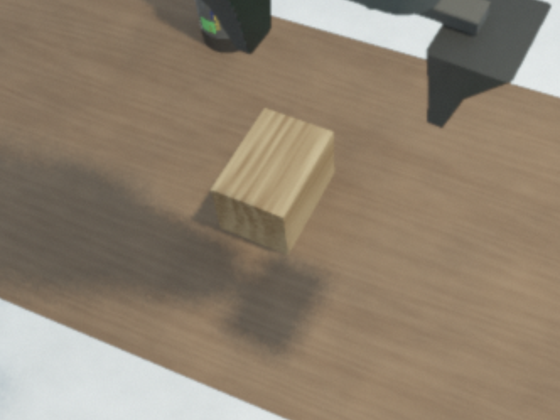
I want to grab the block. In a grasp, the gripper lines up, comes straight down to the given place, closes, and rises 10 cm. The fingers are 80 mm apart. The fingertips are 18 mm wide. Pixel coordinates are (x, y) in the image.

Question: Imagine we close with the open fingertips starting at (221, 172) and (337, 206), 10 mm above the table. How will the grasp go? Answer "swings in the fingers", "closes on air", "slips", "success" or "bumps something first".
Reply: success
